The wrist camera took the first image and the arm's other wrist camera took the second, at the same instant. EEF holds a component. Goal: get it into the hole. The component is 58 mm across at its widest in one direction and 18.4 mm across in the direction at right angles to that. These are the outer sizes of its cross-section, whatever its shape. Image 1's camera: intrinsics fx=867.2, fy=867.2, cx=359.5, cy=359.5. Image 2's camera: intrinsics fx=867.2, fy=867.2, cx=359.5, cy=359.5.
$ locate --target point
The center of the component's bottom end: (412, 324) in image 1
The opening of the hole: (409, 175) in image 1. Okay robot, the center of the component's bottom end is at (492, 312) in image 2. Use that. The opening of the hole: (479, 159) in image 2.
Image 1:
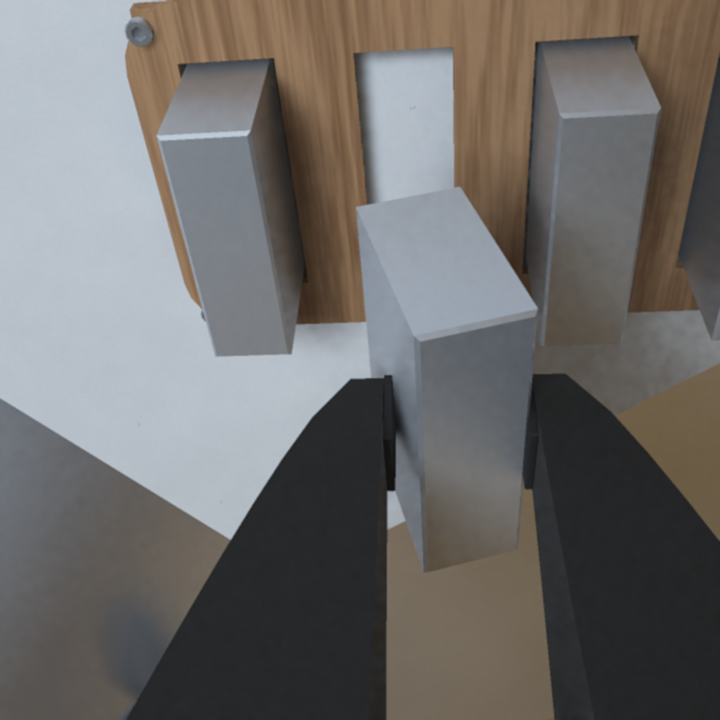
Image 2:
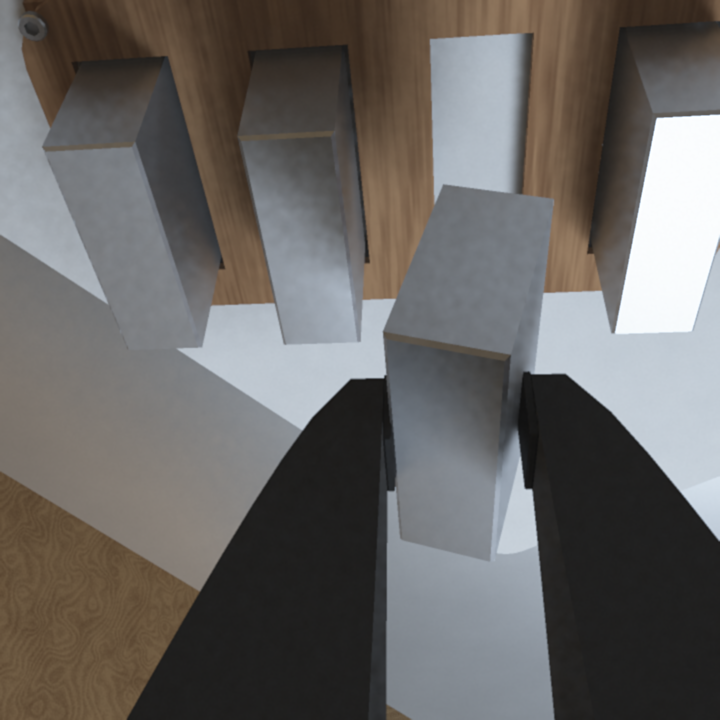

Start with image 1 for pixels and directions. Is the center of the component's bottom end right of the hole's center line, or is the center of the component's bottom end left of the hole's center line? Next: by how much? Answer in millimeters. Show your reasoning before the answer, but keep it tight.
Leading end at (412, 324), hole at (409, 175)
Gap along the axis ≈ 51.3 mm
Pushed straight in, it lands at (412, 182)
Its miss has a component of 2.8 px right
Scale that way ≈ 4.25 px/mm
Offset = 2.8 / 4.25 = 0.7 mm
Final answer: Right, 0.7 mm
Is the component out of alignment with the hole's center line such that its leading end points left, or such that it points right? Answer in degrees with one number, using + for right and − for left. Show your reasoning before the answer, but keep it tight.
Leading end at (412, 324)
30 mm back along its center line: (462, 434)
If it were straight, that would be at (413, 440)
The difference has a component of 49.5 px right
At about 5.98 px/mm, that's 49.5 / 5.98 = 8.3 mm
Its back end leans asin(8.3 / 30) = 16° that way, so its leading end points left
Final answer: -16
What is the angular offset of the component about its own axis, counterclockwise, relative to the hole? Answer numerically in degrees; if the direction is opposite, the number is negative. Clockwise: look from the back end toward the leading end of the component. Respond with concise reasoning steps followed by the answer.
Across its leading end, its midline runs from (370, 333) to (454, 315)
Matched to the hole, that would run from (370, 333) to (454, 314)
So it's rolled about 0°
Final answer: 0
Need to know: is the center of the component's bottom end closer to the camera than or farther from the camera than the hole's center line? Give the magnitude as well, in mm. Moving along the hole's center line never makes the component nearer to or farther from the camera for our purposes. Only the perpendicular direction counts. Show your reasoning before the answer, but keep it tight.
Image 1: leading end at (412, 324), hole at (409, 175)
Image 2: leading end at (492, 312), hole at (479, 159)
Let g be the gap along the axis, d the offset away from image 1's camera, and s the offset to the right in image 1
s ≈ 0.7 mm
In image 1 it looks 28.1 mm out along the axis: 0.51 g + 0.86 d = 28.1
In image 2 it looks 28.4 mm out along the axis: 0.58 g - 0.8 d - 0.11 s = 28.4
Solving: g = 51.8 mm, d = 2.0 mm
Final answer: Farther, 2.0 mm
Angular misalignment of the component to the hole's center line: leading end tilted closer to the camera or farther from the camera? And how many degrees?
Farther, 1 deg
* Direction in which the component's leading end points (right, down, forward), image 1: [-0.24, -0.65, 0.73]
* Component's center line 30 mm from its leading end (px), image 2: (454, 436)
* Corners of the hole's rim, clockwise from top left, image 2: (430, 39), (534, 32), (518, 257), (436, 260)
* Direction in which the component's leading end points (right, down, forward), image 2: [0.31, -0.73, 0.61]
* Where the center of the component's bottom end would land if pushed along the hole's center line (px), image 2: (476, 153)
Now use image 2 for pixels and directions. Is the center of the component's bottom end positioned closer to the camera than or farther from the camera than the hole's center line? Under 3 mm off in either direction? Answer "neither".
neither
